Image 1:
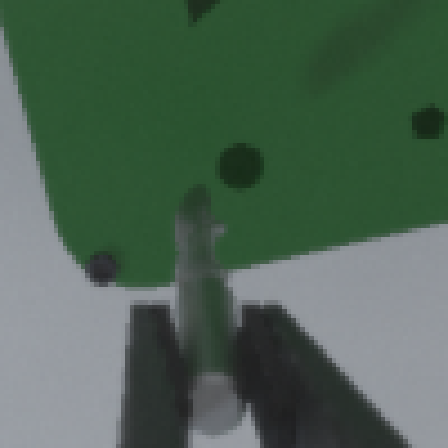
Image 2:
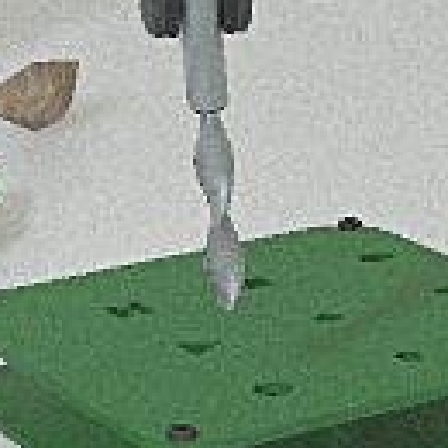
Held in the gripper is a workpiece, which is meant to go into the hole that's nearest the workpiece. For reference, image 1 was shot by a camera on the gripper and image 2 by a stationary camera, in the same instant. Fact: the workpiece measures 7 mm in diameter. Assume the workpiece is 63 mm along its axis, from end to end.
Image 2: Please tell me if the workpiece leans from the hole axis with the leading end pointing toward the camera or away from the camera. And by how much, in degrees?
Away, 1 deg
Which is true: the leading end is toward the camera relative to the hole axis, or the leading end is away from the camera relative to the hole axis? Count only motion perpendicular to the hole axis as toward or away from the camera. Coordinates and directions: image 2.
Toward
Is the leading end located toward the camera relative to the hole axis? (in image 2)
Yes
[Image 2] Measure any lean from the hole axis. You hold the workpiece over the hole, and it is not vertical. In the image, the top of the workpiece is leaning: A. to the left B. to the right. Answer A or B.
A
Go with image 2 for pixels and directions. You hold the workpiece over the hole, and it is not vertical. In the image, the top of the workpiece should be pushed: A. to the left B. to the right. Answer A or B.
B
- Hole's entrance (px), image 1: (240, 166)
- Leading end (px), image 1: (198, 206)
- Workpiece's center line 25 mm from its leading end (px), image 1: (202, 270)
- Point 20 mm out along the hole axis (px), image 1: (255, 209)
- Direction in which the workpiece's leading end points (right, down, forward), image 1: [0.08, -0.32, 0.94]
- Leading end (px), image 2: (228, 304)
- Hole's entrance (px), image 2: (273, 388)
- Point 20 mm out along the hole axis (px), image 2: (268, 279)
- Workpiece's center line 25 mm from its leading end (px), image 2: (214, 164)
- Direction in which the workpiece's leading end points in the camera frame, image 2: [0.08, 0.94, 0.34]
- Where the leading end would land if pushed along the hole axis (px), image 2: (232, 395)
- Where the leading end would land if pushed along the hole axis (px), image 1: (189, 171)
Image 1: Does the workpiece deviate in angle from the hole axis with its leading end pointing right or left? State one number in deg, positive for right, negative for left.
3
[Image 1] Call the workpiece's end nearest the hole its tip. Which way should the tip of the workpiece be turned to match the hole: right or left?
Left
